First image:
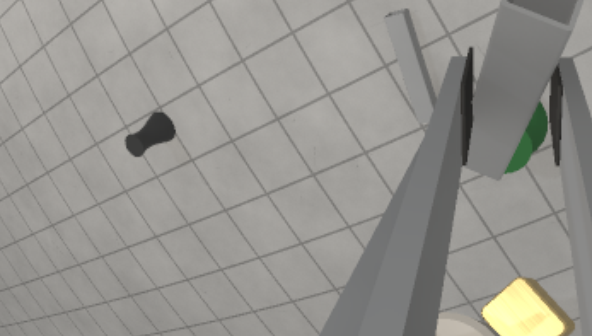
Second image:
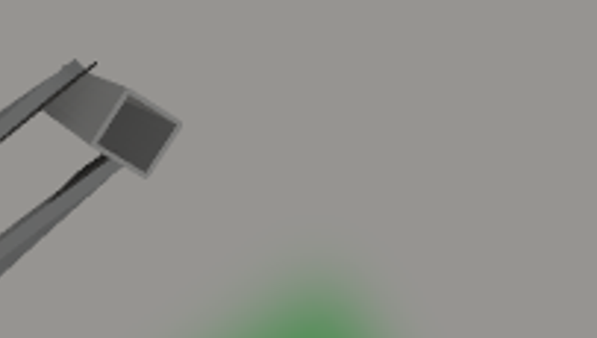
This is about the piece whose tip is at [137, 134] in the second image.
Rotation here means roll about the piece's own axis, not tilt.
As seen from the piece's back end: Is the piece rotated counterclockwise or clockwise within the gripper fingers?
clockwise
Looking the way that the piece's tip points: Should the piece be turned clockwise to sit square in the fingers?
no
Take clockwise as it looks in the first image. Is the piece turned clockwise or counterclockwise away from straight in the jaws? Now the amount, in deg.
19 deg clockwise
